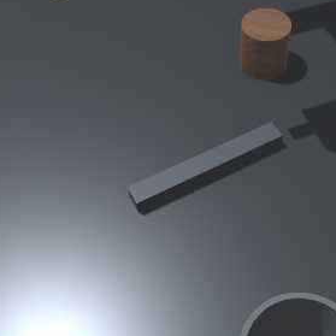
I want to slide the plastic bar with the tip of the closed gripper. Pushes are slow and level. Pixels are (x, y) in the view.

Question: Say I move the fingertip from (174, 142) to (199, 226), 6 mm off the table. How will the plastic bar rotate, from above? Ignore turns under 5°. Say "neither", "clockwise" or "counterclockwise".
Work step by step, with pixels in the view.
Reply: In the view, it goes mostly down.
The center of mass is at (207, 165).
The push's line passes left of the center of mass.
Pushing down, left of the center of mass, turns it counterclockwise.
Answer: counterclockwise
